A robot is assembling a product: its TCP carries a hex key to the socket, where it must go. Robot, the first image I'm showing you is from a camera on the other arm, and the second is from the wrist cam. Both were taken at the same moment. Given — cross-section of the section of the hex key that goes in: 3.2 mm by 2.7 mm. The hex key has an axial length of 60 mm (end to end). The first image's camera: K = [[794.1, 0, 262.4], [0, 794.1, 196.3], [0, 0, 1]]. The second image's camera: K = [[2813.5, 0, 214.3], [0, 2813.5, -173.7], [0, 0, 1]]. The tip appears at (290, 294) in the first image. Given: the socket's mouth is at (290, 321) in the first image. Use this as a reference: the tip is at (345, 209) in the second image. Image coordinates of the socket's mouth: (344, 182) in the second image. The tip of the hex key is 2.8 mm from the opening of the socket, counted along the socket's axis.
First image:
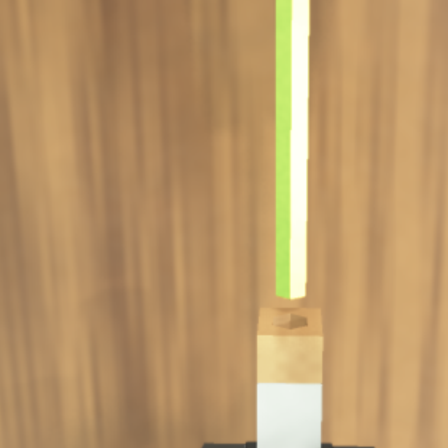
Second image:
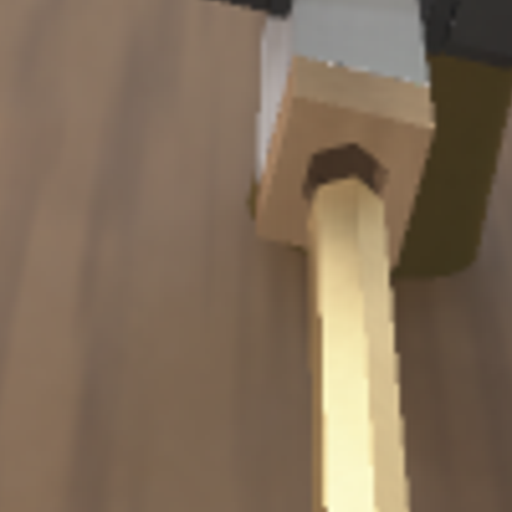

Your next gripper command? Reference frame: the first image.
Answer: It's lined up and straight, so push it straight in.

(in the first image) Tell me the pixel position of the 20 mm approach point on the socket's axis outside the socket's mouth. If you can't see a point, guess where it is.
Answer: (291, 113)

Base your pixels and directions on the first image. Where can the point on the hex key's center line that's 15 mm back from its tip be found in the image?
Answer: (291, 138)

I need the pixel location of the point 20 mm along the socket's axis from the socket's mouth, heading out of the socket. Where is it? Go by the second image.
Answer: (354, 410)

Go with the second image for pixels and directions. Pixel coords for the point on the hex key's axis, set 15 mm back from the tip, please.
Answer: (354, 380)

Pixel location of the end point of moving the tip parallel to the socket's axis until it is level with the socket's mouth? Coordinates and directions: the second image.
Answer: (344, 182)

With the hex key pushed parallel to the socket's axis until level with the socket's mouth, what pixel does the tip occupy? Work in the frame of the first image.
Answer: (290, 321)
